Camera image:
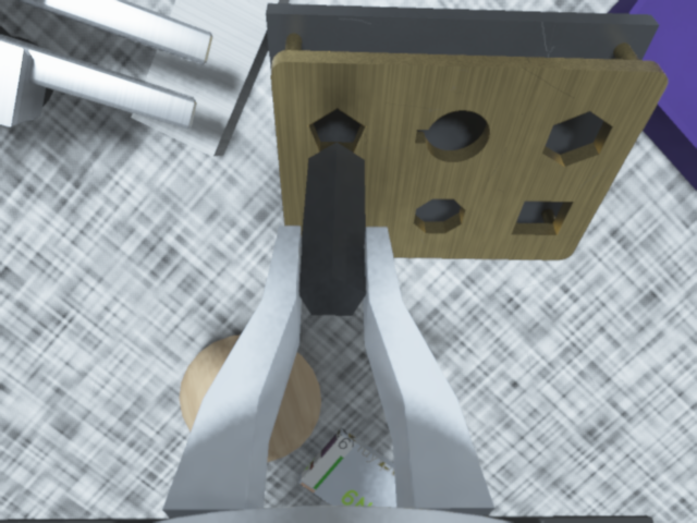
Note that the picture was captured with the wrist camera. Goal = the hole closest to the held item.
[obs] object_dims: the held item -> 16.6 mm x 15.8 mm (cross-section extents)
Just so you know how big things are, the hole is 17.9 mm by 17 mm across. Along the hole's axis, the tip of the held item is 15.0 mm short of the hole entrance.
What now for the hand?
It's lined up and straight, so slide it straight in.
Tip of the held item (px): [336, 166]
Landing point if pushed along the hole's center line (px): [336, 135]
